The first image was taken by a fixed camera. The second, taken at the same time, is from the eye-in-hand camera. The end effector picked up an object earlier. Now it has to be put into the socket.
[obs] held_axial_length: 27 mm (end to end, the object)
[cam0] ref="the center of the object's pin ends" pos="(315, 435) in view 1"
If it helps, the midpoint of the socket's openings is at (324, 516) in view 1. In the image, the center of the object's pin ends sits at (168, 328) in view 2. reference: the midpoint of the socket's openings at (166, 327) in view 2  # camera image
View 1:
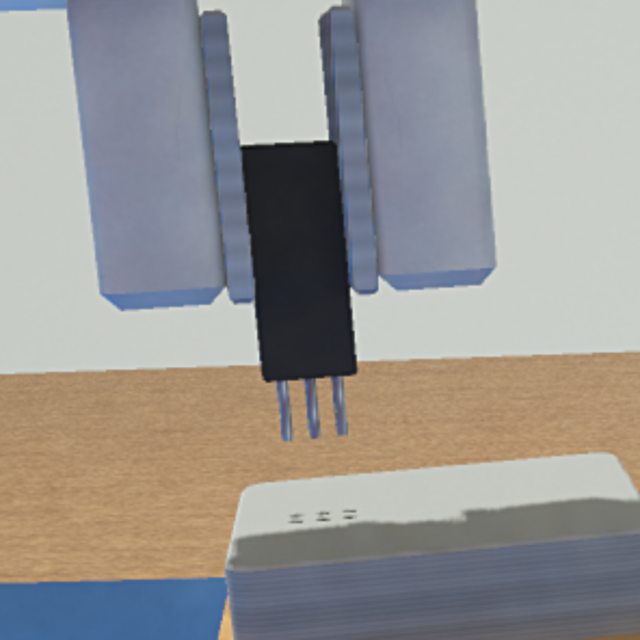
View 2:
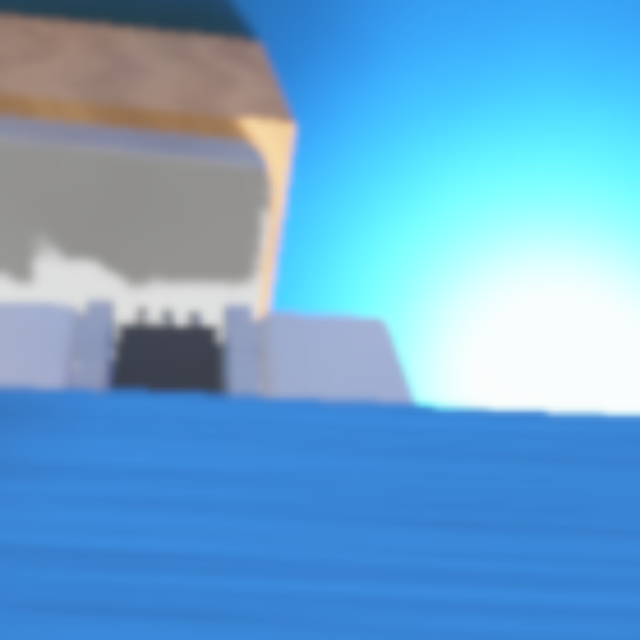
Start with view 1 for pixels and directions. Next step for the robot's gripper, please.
Swing the object's tail end 3° toward the camera, pivoting on its leading end. Twist it 4° clockwise, as seen from its tail end. Move the object 3.2 mm away from the camera. Then push it straight in.
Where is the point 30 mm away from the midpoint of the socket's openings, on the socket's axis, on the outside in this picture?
(290, 204)
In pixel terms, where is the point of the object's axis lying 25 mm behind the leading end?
(289, 167)
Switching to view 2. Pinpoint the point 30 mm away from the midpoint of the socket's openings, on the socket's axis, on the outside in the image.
(165, 465)
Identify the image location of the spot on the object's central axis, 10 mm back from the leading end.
(166, 375)
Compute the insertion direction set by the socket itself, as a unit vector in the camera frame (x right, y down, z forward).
[0.03, -0.31, 0.95]
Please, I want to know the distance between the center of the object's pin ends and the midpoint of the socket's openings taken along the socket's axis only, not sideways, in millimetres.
8.6 mm
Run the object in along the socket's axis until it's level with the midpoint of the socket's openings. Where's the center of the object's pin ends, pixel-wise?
(168, 297)
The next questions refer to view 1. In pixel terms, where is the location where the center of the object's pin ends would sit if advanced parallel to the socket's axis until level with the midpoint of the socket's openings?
(324, 523)
